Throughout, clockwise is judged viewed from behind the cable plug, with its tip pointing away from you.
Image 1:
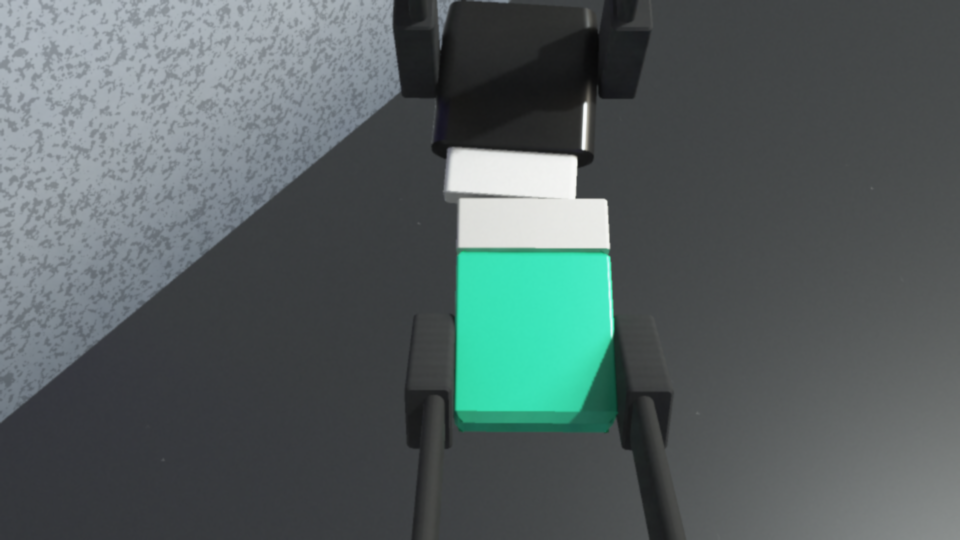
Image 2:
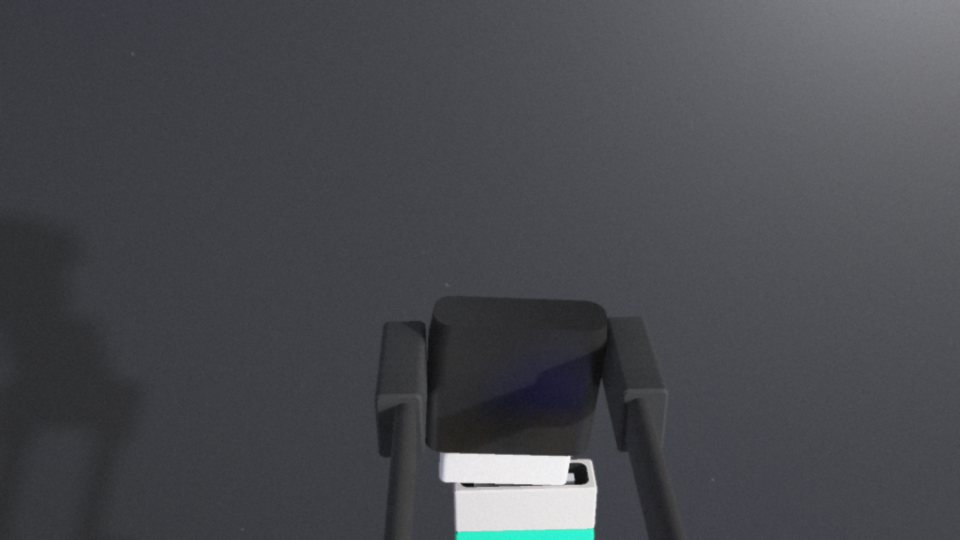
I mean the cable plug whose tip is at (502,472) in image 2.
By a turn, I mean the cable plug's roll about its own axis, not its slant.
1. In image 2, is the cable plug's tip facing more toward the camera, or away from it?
Away
